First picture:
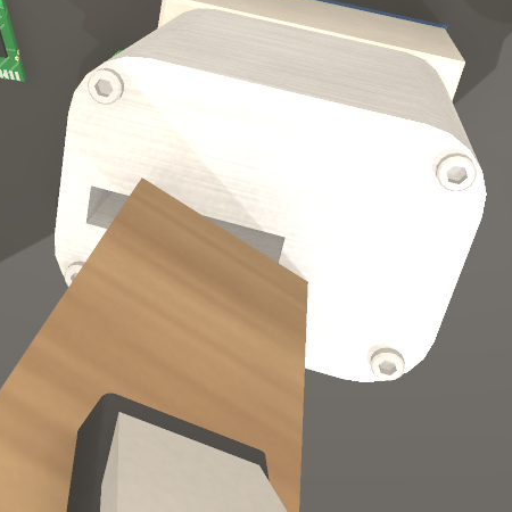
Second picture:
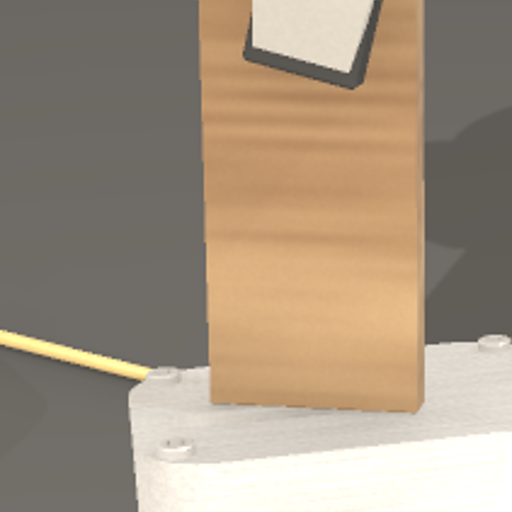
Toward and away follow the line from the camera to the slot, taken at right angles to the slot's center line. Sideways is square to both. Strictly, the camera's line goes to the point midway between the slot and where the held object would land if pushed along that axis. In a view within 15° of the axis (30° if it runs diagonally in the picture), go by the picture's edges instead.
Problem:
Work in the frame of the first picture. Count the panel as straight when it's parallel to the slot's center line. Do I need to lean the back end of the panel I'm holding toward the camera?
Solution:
No.

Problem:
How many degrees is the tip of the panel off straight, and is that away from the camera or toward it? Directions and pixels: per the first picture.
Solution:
2°, away from the camera

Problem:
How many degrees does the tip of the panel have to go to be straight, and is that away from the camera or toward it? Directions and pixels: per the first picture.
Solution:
2°, toward the camera

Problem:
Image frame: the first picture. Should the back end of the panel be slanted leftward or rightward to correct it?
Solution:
It should be slanted leftward.

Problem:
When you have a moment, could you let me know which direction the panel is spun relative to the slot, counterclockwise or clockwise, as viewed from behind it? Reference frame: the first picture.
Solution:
Clockwise

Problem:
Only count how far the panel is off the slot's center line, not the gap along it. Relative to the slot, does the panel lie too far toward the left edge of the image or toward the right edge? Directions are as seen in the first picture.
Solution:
It lies too far toward the right edge.
